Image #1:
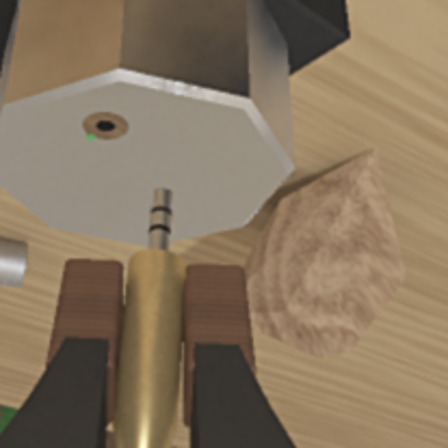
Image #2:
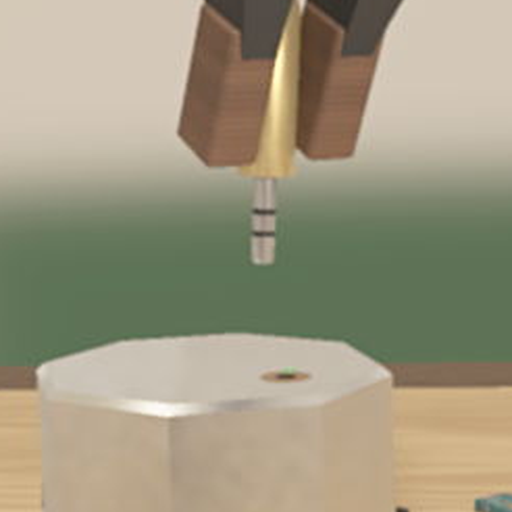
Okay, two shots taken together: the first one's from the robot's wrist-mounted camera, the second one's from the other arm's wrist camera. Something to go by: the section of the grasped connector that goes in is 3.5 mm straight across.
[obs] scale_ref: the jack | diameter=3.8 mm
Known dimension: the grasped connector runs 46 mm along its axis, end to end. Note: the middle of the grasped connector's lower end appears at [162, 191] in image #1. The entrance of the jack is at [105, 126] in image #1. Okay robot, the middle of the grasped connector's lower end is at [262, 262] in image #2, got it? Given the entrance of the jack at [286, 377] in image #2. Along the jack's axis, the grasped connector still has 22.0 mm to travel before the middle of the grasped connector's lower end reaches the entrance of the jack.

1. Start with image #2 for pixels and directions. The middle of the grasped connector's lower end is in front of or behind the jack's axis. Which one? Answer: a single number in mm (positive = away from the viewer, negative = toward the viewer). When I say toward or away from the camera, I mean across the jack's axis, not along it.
-16.5
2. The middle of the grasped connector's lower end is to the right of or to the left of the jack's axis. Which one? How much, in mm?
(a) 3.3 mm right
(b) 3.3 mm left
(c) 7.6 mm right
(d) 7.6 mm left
b
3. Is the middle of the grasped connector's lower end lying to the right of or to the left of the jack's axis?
Left
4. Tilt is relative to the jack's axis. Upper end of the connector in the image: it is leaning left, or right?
right
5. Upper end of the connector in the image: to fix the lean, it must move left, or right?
left
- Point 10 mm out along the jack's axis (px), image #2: [284, 319]
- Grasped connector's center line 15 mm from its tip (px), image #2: [265, 167]
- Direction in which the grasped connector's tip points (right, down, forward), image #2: [-0.02, 0.99, 0.15]
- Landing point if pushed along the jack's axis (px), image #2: [266, 399]
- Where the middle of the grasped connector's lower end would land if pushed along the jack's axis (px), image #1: [166, 86]
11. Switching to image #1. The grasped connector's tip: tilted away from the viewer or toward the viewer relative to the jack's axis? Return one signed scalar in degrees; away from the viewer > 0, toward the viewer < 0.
4
